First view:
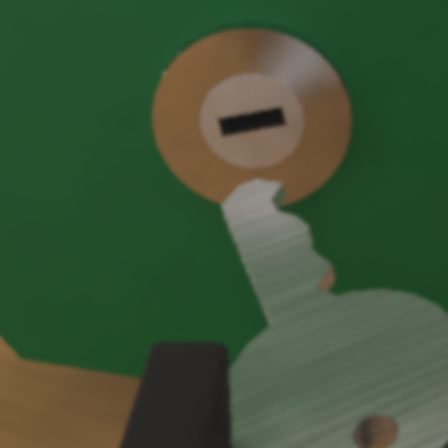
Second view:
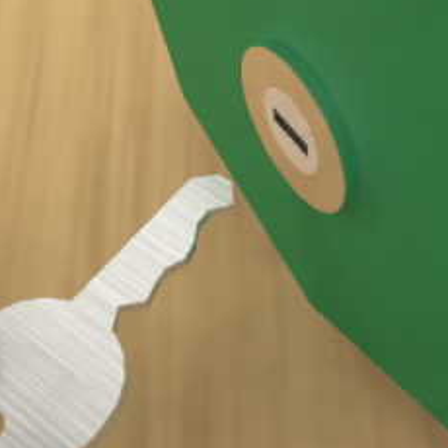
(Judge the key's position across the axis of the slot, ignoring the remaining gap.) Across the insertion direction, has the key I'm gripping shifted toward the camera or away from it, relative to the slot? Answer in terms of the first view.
It has shifted away from the camera.
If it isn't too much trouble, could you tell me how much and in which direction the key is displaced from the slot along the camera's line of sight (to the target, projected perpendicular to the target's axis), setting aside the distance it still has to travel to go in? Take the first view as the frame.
4 mm away from the camera
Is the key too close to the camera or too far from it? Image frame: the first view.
Too far
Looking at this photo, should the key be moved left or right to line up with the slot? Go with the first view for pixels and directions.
It should be moved left.
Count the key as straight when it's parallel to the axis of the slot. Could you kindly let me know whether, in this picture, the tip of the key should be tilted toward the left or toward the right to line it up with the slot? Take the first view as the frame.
The tip should be tilted toward the right.
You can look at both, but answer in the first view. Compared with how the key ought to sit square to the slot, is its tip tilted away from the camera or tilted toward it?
Away from the camera
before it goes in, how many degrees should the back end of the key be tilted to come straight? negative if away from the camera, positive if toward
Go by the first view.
-5.6°
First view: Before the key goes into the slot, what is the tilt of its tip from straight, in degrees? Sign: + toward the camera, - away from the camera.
-5.6°
